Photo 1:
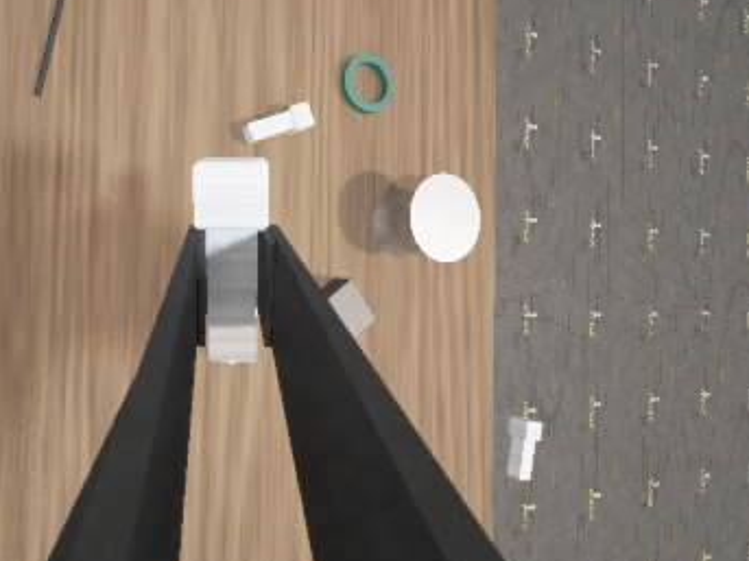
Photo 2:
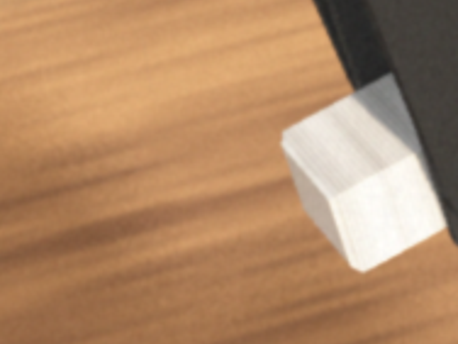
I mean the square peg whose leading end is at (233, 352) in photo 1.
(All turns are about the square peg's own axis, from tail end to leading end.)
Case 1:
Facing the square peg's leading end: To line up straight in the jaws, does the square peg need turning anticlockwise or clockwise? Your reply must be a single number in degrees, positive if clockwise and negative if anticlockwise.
4

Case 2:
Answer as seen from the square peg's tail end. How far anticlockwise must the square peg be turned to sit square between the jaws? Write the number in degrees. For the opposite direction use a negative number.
4
